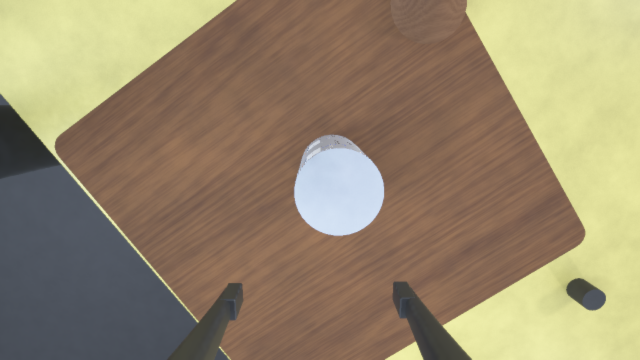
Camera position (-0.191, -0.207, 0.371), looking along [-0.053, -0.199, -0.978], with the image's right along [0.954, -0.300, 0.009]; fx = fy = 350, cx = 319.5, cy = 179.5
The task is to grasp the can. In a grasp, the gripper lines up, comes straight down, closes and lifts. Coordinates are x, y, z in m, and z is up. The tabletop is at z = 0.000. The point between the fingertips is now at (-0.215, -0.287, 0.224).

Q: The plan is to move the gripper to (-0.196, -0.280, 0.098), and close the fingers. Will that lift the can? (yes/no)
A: yes
